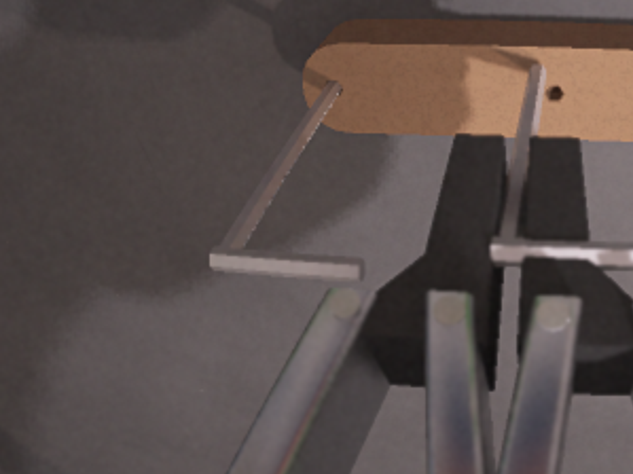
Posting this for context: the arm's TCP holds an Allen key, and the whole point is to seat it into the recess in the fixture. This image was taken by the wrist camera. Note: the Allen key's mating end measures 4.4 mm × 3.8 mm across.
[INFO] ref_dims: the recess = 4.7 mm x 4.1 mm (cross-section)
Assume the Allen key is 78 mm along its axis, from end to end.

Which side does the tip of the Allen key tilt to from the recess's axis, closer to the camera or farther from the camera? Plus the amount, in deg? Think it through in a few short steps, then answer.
If it were straight, the Allen key would be seen about 24° from end-on
It's seen about 21° from end-on
Its tail end leans 24 - 21 = 3° closer to the camera, so its tip points farther from the camera
Answer: 3° farther
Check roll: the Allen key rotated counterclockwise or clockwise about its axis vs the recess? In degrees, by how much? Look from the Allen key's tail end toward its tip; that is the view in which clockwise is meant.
Can't tell exactly from this view: somewhere between 27° clockwise and 5° counterclockwise. A closer look or another angle would help.
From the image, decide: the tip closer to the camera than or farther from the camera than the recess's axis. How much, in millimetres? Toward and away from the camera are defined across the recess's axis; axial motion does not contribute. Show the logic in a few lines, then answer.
Tip at [537, 71], recess at [553, 94]
Gap along the axis ≈ 1.8 mm
Pushed straight in, it lands at [538, 68]
Its miss has a component of 24.4 px closer to the camera
Scale that way ≈ 3.64 px/mm
Offset = 24.4 / 3.64 = 6.7 mm
Answer: 6.7 mm closer
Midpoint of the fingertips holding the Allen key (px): [519, 172]
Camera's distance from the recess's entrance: 18.1 cm
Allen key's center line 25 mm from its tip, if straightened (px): [531, 118]
